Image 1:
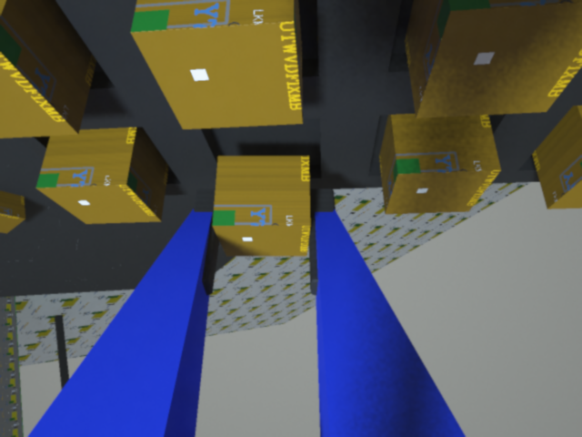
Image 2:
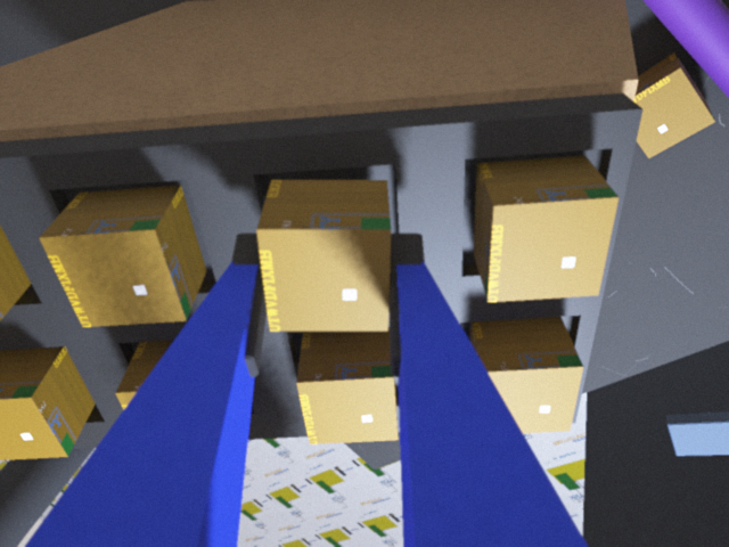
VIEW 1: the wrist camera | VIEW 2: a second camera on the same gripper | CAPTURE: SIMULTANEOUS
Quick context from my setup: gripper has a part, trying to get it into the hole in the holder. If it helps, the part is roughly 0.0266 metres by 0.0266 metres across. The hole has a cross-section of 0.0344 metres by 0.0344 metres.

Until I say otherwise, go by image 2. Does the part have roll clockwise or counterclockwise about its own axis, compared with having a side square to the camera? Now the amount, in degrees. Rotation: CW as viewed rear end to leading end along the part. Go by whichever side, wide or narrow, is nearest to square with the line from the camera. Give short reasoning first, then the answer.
Across its leading end, its midline runs from (276, 229) to (386, 229)
Square to the camera, that would run from (276, 224) to (385, 235)
So it's rolled about 7° counterclockwise
So: 7° counterclockwise
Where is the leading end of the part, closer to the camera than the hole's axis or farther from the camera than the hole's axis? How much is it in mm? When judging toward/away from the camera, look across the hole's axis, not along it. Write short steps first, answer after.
Image 2: leading end at (331, 229), hole at (332, 231)
Image 1: leading end at (266, 178), hole at (266, 154)
Let g be the gap along the axis, d the offset away from image 2's camera, and s the offset to the right in image 2
s ≈ -0.2 mm
In image 2 it looks -0.3 mm out along the axis: 0.52 g + 0.85 d = -0.3
In image 1 it looks 7.6 mm out along the axis: 0.85 g - 0.53 d - 0.02 s = 7.6
Solving: g = 6.3 mm, d = -4.2 mm
So: 4.2 mm closer
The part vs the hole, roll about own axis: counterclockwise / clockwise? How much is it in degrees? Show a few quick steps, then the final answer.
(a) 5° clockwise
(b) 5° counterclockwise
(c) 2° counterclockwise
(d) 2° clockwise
Across its leading end, its midline runs from (276, 229) to (386, 229)
Matched to the hole, that would run from (277, 233) to (386, 226)
So it's rolled about 5° clockwise
So: a
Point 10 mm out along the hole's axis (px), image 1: (265, 181)
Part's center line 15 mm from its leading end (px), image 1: (264, 221)
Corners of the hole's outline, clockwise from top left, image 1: (198, 124), (319, 118), (321, 178), (225, 181)
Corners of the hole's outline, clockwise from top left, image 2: (253, 174), (395, 164), (401, 280), (277, 288)
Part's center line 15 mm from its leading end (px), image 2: (328, 264)
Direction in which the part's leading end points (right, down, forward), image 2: [0.00, -0.58, 0.81]
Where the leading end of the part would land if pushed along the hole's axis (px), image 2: (332, 216)
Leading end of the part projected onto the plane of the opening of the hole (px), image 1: (266, 161)
